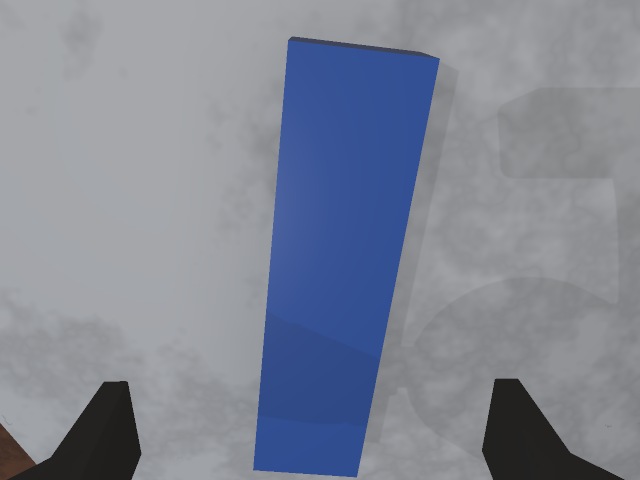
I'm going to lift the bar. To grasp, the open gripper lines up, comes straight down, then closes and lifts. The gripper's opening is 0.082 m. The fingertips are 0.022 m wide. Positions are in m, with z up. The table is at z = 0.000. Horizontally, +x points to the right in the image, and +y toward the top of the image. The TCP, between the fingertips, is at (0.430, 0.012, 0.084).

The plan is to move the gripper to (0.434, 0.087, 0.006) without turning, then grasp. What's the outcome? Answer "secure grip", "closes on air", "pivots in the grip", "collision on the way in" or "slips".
secure grip

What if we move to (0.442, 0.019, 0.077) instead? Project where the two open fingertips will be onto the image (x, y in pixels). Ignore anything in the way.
(189, 373) and (531, 371)

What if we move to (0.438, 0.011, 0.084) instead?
(170, 420) and (522, 417)

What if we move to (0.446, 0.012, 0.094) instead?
(194, 454) and (576, 451)

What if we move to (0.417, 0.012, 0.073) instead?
(93, 388) and (420, 386)

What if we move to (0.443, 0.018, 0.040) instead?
(219, 298) and (486, 297)

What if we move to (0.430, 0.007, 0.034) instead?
(186, 319) and (437, 317)
